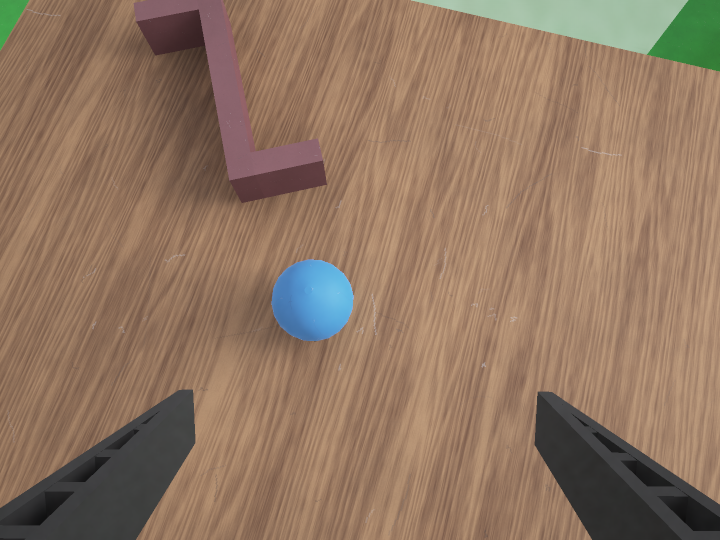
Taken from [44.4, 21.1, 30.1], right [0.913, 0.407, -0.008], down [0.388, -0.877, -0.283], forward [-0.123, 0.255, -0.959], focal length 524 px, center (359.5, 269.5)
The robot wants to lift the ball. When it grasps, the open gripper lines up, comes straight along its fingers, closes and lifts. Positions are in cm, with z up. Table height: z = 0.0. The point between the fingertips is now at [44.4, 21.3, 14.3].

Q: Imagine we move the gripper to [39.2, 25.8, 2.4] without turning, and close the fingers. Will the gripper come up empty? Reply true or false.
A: false

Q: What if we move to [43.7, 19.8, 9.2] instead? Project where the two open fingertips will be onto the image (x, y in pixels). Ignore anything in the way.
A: [202, 449] and [465, 451]

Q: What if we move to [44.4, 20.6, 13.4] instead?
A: [190, 440] and [519, 442]

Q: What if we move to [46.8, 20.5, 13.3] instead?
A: [261, 477] and [593, 479]

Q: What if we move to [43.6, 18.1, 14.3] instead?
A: [115, 513] and [473, 516]
